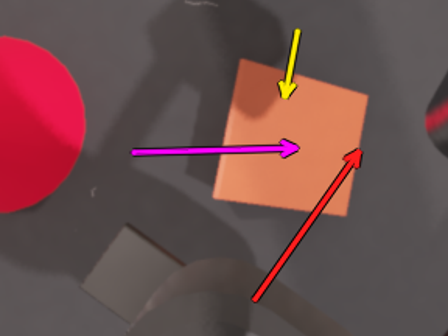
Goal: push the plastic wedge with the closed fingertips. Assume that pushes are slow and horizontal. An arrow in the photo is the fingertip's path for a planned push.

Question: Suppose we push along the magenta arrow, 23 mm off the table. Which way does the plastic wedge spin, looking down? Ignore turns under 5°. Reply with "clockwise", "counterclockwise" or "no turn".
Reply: counterclockwise
